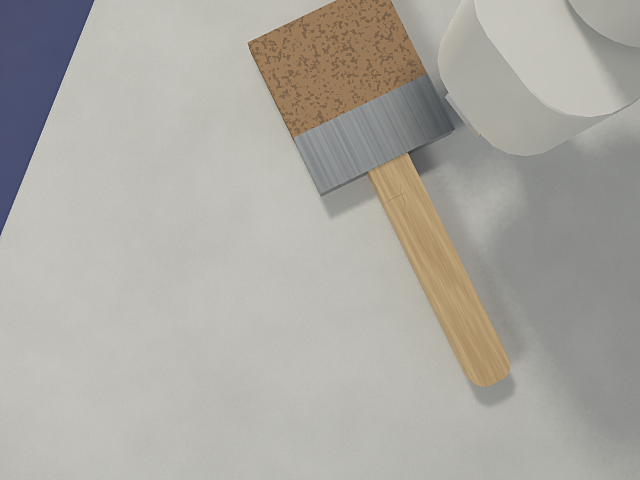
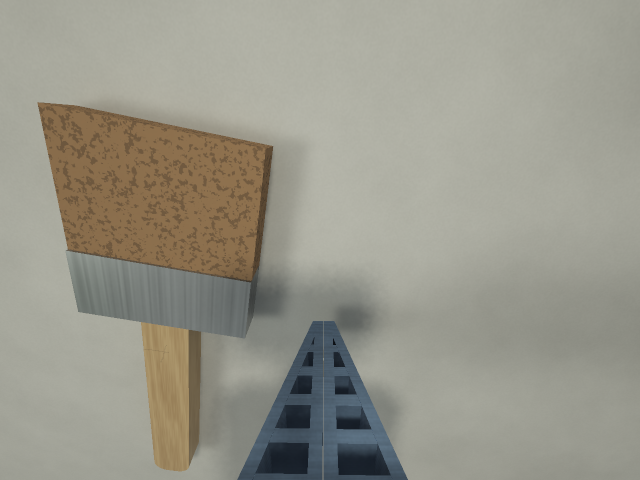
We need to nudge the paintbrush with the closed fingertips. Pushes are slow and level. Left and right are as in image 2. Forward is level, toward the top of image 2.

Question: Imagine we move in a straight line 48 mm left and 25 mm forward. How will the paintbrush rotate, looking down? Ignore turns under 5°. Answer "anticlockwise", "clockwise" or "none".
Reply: anticlockwise
